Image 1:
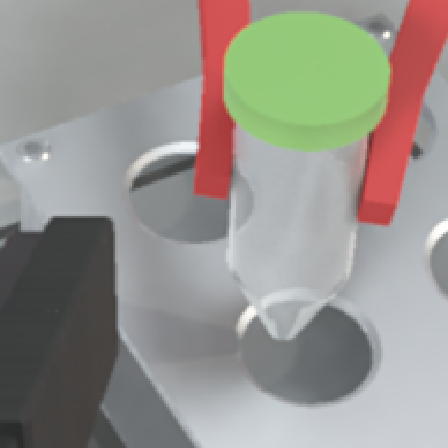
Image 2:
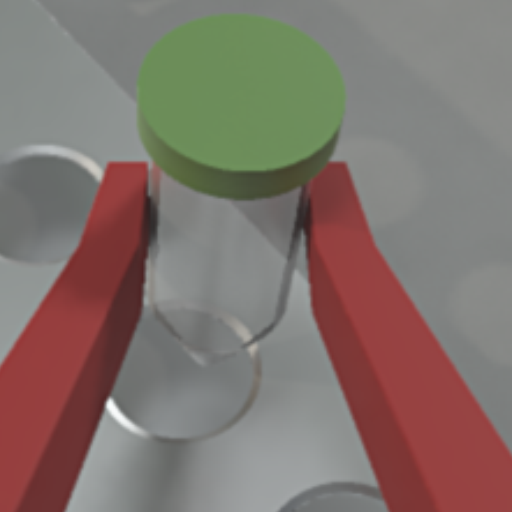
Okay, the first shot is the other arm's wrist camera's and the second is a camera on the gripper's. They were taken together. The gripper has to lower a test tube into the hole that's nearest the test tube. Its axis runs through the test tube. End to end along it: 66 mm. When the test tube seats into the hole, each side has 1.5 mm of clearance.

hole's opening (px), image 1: [308, 346]
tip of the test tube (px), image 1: [283, 328]
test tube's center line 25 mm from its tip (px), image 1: [291, 237]
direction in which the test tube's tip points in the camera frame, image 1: [-0.09, 0.72, 0.68]
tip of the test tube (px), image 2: [210, 352]
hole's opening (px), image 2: [179, 368]
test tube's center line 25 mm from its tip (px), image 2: [220, 268]
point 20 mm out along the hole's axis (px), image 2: [179, 304]
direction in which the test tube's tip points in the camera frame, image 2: [-0.07, 0.60, 0.80]
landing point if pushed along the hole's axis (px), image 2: [209, 366]
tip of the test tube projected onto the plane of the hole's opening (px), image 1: [280, 344]

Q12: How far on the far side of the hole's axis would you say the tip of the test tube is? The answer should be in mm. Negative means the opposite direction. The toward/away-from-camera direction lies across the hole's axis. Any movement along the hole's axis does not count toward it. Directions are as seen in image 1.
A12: -0.5

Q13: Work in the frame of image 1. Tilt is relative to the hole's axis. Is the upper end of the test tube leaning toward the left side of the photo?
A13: Yes

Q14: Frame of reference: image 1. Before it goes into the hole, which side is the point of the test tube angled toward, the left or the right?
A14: It's angled toward the right.

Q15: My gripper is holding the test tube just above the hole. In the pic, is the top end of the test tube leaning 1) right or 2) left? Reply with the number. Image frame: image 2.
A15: 1

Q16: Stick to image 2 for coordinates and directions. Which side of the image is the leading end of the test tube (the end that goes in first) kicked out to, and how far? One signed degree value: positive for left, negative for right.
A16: 2.3°
